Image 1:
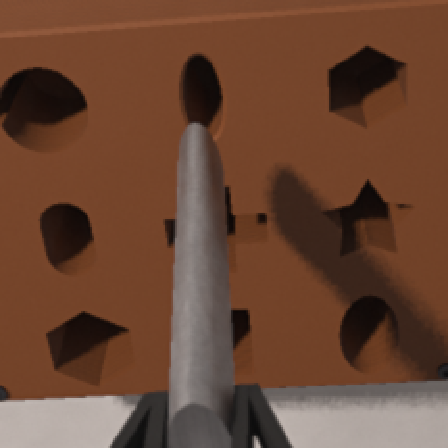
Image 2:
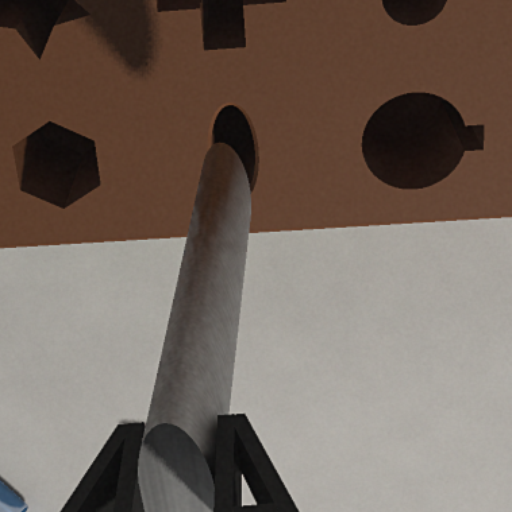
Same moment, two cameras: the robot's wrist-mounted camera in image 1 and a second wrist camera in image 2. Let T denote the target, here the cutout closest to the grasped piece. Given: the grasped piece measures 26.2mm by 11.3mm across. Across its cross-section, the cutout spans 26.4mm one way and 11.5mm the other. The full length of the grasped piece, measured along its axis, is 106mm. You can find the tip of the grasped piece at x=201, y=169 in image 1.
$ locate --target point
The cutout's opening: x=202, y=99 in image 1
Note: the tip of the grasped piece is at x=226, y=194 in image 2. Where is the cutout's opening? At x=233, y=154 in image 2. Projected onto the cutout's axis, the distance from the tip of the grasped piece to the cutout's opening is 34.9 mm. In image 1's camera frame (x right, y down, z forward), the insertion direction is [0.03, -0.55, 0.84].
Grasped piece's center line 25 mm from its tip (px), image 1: x=201, y=218
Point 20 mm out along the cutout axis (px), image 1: x=199, y=130
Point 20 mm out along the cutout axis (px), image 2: x=232, y=184
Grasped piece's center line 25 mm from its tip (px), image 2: x=218, y=243
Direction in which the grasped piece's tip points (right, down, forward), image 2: [0.09, -0.48, 0.87]
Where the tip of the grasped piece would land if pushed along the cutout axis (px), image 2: x=228, y=139
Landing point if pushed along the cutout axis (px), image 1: x=207, y=112
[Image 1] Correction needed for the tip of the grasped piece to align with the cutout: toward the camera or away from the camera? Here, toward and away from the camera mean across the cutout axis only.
Toward
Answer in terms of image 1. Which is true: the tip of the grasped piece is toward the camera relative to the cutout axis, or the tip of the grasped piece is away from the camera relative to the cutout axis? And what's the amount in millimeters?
Away, 3.8 mm
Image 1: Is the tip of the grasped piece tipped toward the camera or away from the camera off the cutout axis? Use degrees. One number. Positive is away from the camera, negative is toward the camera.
+0.8
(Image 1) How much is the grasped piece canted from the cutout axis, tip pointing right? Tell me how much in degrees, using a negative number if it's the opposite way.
-2.8
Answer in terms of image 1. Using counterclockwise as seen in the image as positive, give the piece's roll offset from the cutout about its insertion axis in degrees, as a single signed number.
3.0
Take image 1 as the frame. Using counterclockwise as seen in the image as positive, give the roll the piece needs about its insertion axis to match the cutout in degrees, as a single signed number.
-3.0
